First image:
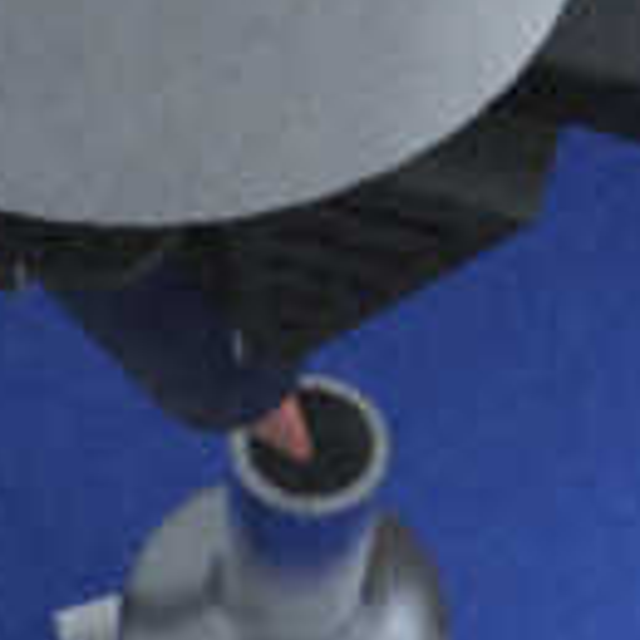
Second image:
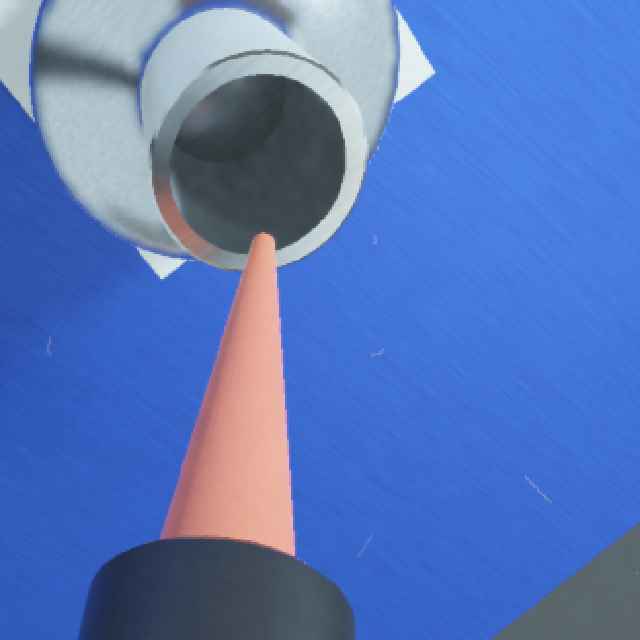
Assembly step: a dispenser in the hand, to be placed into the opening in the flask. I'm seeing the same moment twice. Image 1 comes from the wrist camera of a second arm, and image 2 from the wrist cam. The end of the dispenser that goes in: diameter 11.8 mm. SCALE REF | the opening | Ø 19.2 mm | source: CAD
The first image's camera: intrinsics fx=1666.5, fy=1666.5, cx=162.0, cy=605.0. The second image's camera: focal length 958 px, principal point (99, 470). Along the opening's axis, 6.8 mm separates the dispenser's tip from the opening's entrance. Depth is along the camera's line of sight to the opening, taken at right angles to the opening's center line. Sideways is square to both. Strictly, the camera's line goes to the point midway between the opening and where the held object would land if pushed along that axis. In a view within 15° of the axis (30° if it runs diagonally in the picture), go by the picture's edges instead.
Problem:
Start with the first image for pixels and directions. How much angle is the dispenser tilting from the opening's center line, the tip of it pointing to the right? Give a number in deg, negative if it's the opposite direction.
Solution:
13
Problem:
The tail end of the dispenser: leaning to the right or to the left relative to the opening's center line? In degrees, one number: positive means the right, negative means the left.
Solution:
-13
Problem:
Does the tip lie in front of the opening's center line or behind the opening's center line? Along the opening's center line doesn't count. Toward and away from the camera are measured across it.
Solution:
In front
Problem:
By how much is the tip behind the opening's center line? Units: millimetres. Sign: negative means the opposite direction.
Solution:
-6.1
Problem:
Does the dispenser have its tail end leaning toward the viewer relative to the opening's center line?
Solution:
Yes
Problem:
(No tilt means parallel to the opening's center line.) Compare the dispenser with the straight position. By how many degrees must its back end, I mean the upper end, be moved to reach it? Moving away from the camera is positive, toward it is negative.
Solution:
+18°
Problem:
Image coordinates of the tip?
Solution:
(301, 451)
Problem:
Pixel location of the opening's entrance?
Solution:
(309, 441)
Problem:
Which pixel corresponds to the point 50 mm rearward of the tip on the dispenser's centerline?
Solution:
(215, 339)
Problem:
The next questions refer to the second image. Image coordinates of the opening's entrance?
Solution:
(257, 168)
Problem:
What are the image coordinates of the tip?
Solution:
(263, 242)
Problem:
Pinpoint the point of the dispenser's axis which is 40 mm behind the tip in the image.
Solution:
(226, 549)
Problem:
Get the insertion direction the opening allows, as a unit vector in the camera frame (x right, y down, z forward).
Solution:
[0.02, -0.51, 0.86]
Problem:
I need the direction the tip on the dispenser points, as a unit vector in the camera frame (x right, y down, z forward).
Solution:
[0.18, -0.76, 0.63]
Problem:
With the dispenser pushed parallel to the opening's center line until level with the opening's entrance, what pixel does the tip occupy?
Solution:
(255, 224)
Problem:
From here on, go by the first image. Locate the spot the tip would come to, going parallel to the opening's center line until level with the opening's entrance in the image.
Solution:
(298, 476)
